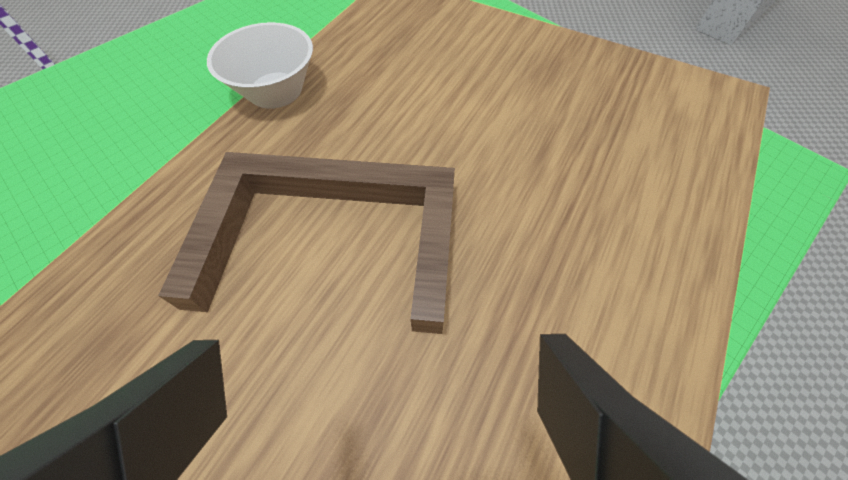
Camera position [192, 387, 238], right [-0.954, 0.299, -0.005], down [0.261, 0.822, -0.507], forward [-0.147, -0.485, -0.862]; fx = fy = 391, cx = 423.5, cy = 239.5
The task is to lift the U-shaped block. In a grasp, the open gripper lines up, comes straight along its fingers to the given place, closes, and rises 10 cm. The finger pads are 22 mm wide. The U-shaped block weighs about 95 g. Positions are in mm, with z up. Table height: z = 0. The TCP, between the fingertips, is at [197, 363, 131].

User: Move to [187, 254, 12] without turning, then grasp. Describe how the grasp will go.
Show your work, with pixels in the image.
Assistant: Open fingertips: [310, 247] and [435, 245]
Their height above the table: 12 mm
Way in: a finger hits the U-shaped block at [438, 270].
Answer: A finger hits the U-shaped block on the way in.
